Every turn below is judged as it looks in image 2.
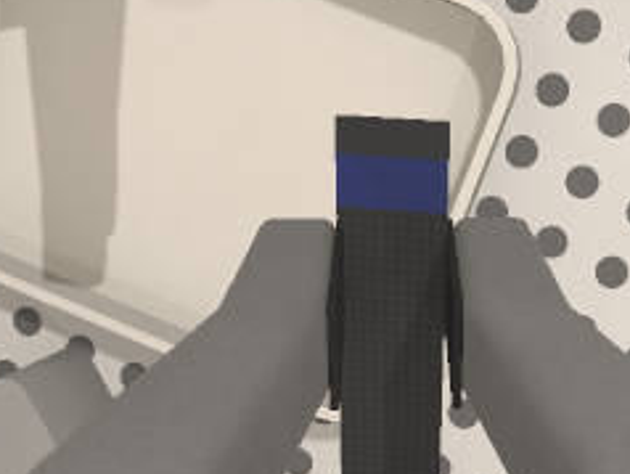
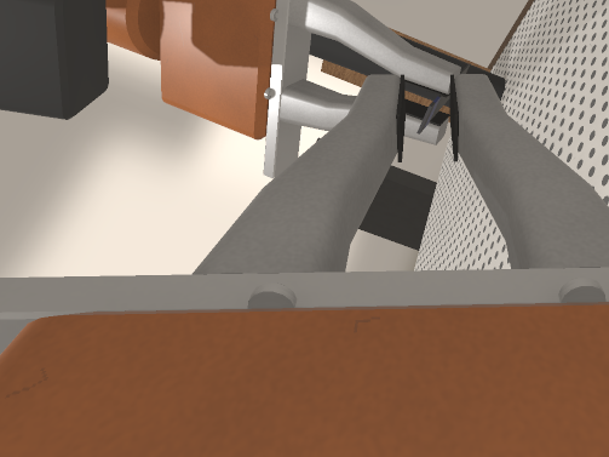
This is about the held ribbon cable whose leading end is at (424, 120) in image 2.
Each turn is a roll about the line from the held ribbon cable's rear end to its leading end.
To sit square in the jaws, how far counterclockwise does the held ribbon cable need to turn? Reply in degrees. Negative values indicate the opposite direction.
11

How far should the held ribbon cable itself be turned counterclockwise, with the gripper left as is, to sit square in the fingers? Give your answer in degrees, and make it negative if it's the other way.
11
